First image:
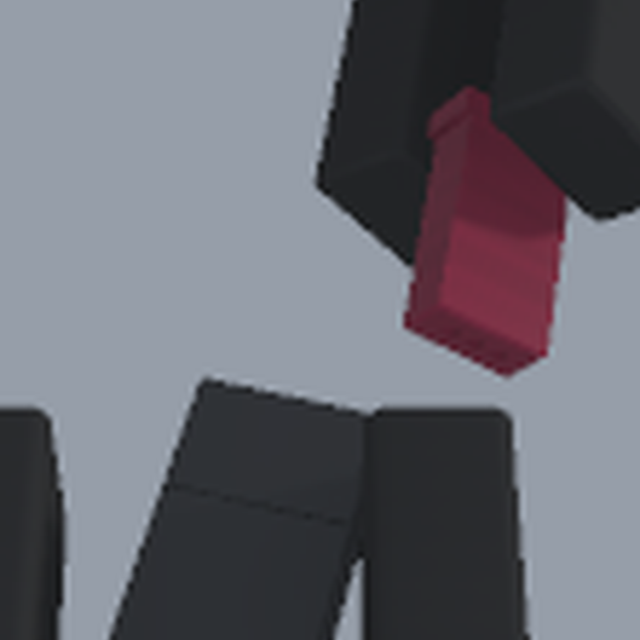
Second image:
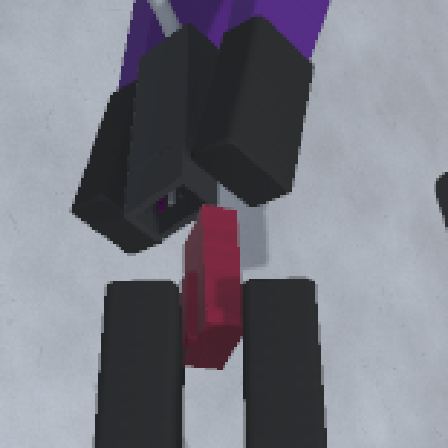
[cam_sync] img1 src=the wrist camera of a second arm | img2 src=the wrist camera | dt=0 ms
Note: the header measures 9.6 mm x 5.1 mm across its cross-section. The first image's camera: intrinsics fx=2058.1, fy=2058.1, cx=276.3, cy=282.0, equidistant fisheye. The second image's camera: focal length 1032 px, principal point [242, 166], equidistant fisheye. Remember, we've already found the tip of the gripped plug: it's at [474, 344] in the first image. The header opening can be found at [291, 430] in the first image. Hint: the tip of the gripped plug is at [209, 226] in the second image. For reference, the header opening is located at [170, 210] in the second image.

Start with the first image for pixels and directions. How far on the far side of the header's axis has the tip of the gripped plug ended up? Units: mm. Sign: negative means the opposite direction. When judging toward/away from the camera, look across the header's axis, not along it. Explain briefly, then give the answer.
The first image: tip at [474, 344], header at [291, 430]
The second image: tip at [209, 226], header at [170, 210]
Let g be the gap along the axis, d the offset away from the first image's camera, and s the offset to the right in the first image
s ≈ 10.1 mm
In the first image it looks 9.2 mm out along the axis: 0.83 g - 0.55 d + 0.03 s = 9.2
In the second image it looks 5.1 mm across the axis (right is positive): -0.79 d + 0.61 s = 5.1
Solving: g = 11.6 mm, d = 1.3 mm
Answer: 1.3
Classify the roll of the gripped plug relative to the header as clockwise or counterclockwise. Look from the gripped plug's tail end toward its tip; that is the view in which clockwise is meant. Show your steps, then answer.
Across its tip, its midline runs from [419, 318] to [527, 370]
Matched to the header, that would run from [408, 335] to [540, 354]
So it's rolled about 32° counterclockwise
Answer: Counterclockwise
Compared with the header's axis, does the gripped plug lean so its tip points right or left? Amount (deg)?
5° right
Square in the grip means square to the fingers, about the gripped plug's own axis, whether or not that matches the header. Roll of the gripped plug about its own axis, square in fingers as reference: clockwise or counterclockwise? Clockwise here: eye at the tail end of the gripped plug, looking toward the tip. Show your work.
Across its tip, its midline runs from [419, 318] to [527, 370]
Square in the fingers, that would run from [434, 312] to [513, 376]
So it's rolled about 18° clockwise
Answer: Clockwise
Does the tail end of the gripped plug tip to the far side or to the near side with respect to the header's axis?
Near side
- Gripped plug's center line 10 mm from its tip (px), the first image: [494, 223]
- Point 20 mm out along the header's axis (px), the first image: [362, 202]
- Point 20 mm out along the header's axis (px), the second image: [166, 317]
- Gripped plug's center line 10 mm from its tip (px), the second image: [212, 290]
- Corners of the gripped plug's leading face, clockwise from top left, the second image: [202, 202], [236, 207], [216, 248], [183, 243]
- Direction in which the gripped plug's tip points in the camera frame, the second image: [-0.05, -0.76, 0.65]
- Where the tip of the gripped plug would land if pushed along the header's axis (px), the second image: [209, 166]
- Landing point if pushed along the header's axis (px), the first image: [438, 483]
